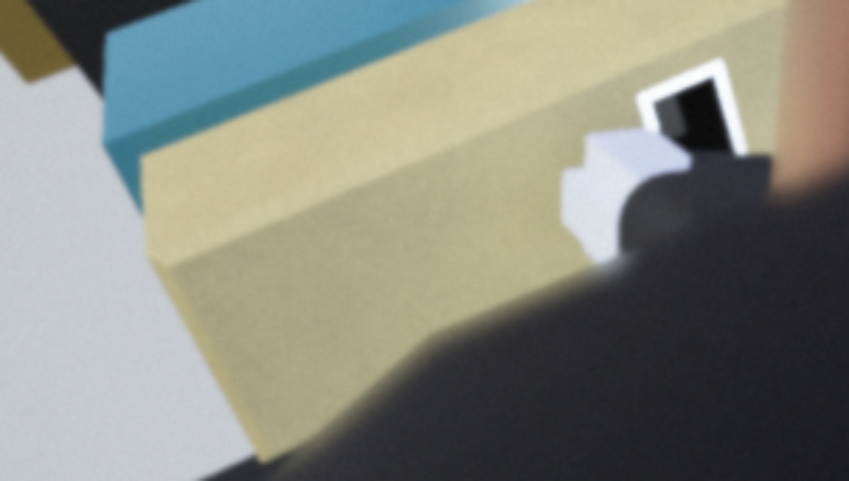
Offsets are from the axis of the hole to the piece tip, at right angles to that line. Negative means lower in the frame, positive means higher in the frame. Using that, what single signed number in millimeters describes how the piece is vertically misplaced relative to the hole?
-3 mm
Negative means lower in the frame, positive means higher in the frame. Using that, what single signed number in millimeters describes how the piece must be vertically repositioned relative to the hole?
+3 mm
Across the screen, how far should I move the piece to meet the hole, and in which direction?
10 mm to the right
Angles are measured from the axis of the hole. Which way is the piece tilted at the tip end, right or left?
Left
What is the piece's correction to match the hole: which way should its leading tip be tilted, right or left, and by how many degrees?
Right, 2 degrees
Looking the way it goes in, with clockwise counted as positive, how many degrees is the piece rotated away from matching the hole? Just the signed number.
+19
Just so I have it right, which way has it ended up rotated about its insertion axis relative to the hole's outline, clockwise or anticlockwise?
Clockwise
